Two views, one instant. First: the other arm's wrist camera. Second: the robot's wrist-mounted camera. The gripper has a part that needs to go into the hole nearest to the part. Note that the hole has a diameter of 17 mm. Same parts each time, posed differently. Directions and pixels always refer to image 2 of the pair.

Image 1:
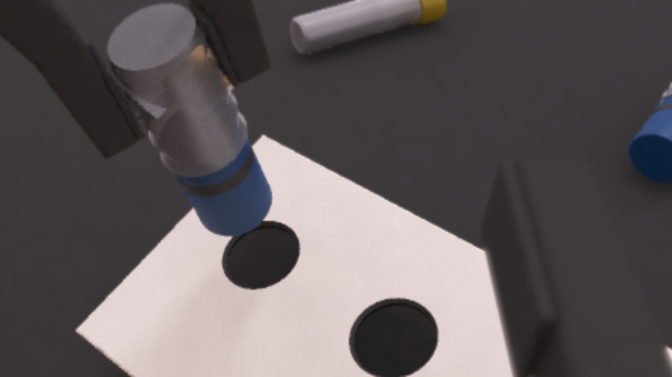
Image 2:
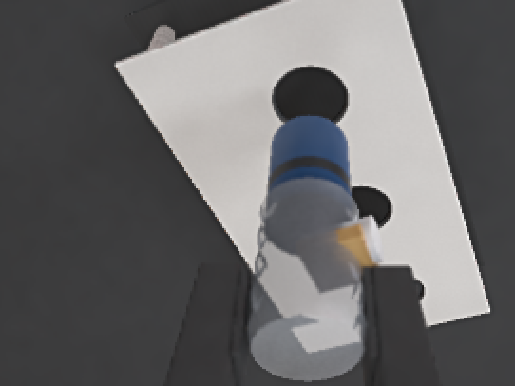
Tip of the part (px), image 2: [309, 146]
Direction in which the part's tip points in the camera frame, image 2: [-0.02, -0.67, 0.74]

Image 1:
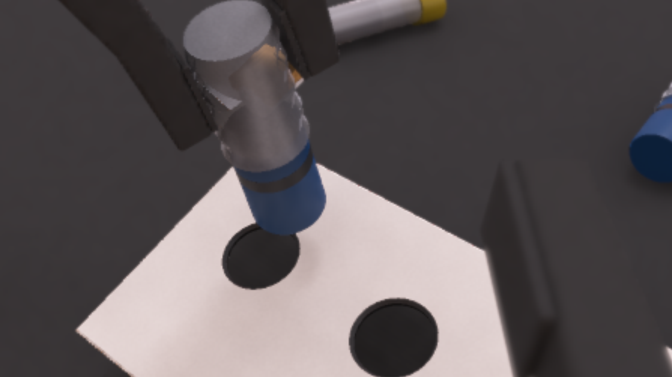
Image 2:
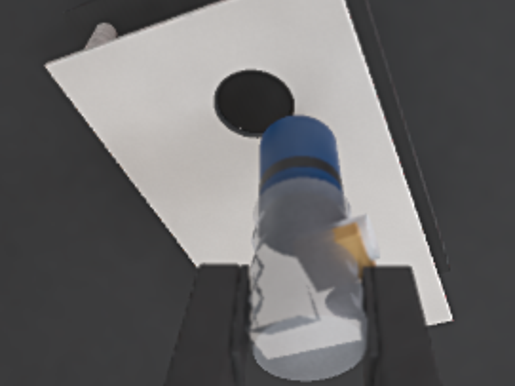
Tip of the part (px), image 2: [298, 145]
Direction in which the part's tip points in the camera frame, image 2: [-0.07, -0.67, 0.74]

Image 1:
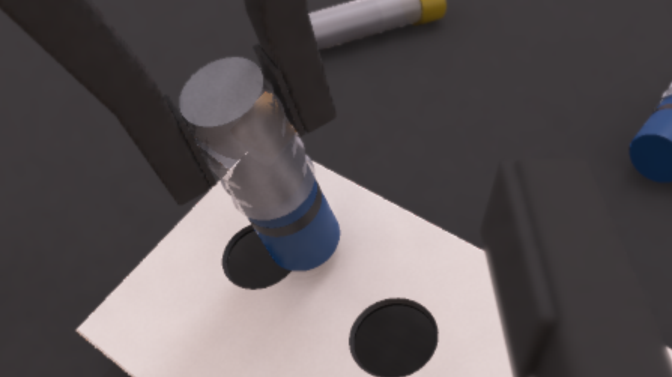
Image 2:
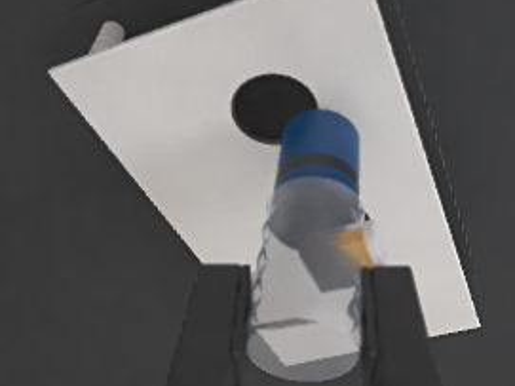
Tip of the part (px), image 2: [321, 139]
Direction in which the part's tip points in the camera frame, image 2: [0.05, -0.71, 0.70]
